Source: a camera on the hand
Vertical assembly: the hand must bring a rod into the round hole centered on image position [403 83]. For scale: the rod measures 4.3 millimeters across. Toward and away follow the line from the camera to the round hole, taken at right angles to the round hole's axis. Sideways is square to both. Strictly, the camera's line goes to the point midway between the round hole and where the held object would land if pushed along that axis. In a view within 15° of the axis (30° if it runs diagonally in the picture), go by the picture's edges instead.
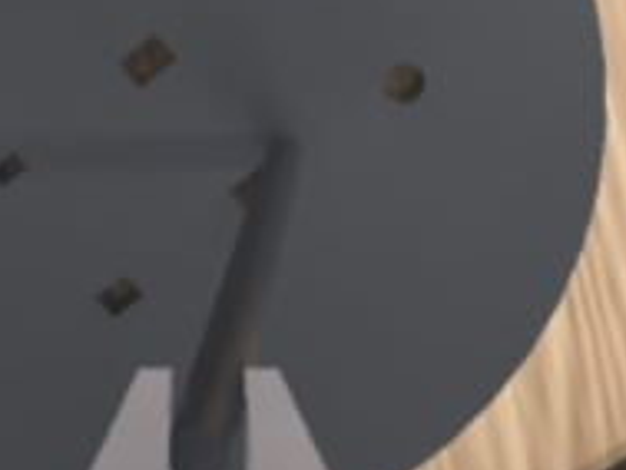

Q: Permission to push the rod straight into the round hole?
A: Not yet. Swing the rod's back end 7° to the right and 4° away from the viewer, pivoting on its leading end. Shift the rod 16 mm to the right and 2 mm toward the viewer. Then guide it straight in.

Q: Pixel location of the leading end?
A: (285, 155)

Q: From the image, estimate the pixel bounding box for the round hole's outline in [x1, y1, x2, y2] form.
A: [382, 62, 424, 104]

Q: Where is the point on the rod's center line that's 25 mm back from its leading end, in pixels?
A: (263, 230)

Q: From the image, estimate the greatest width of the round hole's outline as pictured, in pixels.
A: 43

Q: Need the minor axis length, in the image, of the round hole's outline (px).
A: 41

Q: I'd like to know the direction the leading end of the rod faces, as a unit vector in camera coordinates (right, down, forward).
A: [0.14, -0.13, 0.98]

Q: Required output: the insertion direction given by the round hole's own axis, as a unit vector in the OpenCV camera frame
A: [0.00, -0.14, 0.99]

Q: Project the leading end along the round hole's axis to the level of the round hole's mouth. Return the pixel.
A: (284, 149)

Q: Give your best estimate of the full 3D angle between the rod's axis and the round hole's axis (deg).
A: 8
